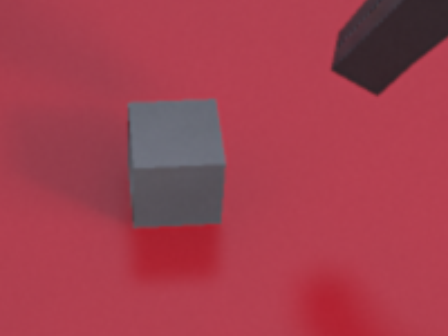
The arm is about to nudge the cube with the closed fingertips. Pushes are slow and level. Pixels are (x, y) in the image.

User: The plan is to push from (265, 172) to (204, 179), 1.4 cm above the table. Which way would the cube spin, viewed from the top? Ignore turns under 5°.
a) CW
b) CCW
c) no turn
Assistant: a
